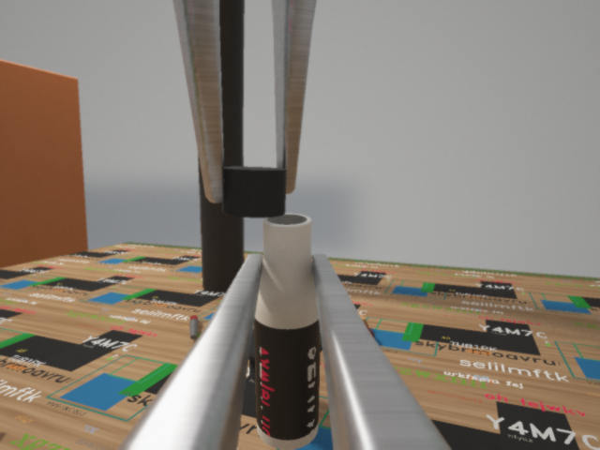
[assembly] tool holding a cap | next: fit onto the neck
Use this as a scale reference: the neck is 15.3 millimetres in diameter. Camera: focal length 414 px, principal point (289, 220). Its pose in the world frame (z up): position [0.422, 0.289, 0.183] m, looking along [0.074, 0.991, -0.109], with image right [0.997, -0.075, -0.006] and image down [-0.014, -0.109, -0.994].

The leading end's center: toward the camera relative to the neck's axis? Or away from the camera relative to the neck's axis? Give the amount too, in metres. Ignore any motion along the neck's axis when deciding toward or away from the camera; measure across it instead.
0.0010 m away
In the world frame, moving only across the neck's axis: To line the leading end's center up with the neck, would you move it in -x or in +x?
+x
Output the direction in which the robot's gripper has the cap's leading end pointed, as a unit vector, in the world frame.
[-0.04, 0.07, -1.00]
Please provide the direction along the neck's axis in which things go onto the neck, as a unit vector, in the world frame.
[0.01, 0.16, -0.99]
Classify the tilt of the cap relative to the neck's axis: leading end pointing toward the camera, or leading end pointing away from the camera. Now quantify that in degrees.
6 degrees toward
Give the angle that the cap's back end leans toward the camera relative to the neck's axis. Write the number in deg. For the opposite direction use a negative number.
-6
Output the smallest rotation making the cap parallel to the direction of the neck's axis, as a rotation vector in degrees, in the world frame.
[6, -2, 0]
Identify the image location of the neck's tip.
(287, 219)
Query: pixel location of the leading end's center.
(253, 212)
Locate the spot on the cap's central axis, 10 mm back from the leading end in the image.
(254, 180)
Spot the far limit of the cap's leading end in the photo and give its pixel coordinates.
(254, 208)
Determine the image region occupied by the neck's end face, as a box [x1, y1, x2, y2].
[262, 213, 311, 226]
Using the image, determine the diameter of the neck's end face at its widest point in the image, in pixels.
49
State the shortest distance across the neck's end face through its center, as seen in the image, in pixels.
13
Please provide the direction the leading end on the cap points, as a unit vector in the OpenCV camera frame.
[-0.03, 0.98, 0.17]
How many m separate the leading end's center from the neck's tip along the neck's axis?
0.0019 m
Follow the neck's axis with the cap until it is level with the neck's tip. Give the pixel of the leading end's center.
(254, 218)
